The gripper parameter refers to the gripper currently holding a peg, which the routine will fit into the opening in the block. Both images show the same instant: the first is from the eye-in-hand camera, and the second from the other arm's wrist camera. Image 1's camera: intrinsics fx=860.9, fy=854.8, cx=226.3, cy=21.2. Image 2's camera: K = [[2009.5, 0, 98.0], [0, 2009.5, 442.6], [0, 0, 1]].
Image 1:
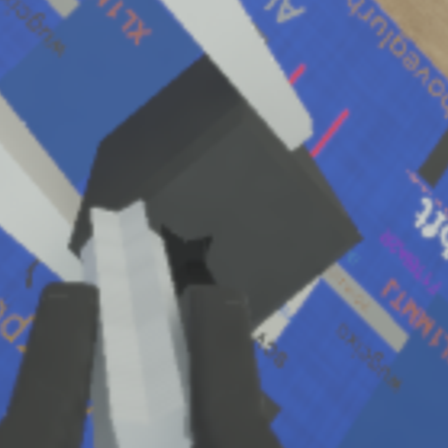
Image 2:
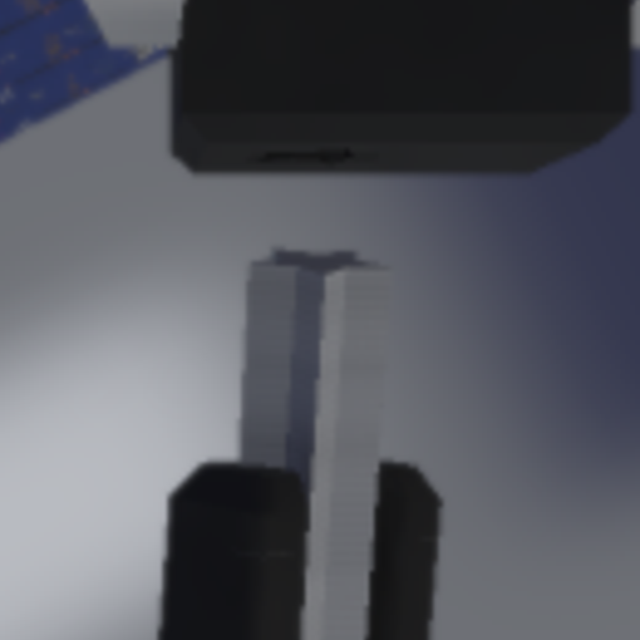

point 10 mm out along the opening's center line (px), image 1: (180,305)
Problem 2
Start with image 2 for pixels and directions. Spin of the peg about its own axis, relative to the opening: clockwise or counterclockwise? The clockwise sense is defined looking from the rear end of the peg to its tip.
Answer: counterclockwise
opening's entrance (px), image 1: (178,264)
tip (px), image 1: (120,233)
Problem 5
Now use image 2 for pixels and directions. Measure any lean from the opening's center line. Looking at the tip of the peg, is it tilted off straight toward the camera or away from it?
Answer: Toward
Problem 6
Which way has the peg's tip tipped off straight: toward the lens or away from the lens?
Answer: Toward the lens, by 13°.
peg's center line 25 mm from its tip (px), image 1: (148,418)
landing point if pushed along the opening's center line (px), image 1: (123,211)
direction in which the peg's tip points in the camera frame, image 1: [-0.20, -0.31, 0.93]
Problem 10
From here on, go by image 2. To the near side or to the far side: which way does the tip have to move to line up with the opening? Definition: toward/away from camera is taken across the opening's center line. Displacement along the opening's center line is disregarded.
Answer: far side
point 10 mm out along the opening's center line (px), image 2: (311,322)
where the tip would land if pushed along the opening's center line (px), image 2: (319,141)
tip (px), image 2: (318,260)
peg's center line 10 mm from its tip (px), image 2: (307,430)
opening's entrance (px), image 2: (311,157)
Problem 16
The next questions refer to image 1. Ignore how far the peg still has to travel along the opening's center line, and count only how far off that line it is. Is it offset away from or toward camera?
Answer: Toward
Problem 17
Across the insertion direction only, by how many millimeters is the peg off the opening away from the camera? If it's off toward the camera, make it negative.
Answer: -5.9 mm
